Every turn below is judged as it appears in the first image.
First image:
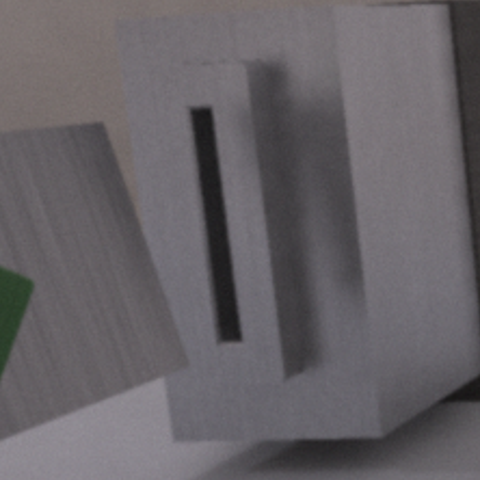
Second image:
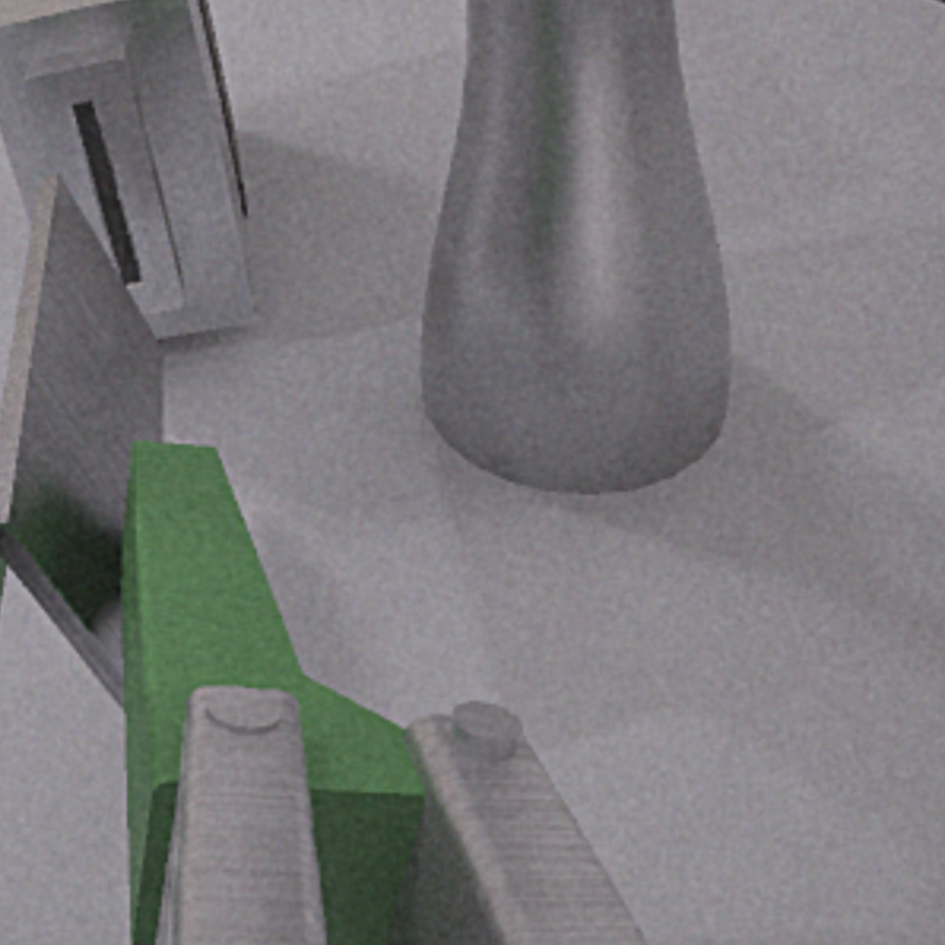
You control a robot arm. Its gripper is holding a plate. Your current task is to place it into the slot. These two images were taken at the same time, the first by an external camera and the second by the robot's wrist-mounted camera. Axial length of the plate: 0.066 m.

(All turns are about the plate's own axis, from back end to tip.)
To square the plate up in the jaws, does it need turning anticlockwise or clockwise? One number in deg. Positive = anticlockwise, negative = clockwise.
-31.3
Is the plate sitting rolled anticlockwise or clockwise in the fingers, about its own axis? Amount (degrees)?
31.3° anticlockwise
